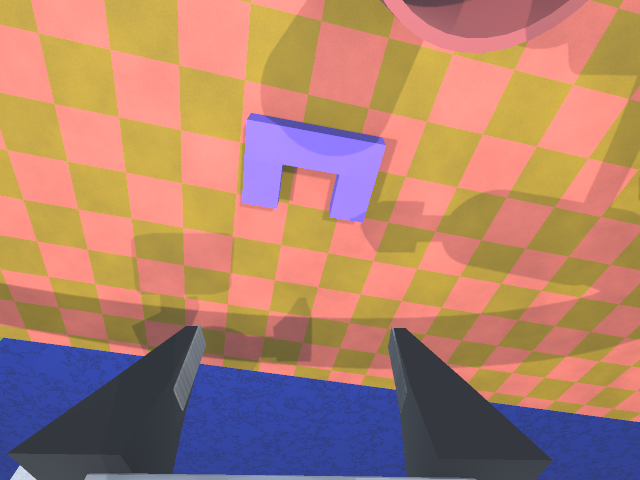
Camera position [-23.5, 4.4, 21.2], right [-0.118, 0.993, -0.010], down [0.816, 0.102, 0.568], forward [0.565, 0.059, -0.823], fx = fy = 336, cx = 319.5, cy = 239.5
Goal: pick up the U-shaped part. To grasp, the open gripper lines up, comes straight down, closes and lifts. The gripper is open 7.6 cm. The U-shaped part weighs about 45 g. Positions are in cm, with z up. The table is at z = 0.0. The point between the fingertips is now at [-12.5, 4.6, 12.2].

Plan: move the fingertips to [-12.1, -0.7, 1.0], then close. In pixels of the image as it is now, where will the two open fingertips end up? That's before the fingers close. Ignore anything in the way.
[173, 199] and [285, 200]

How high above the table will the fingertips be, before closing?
1.0 cm

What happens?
It slips out as the fingers close.
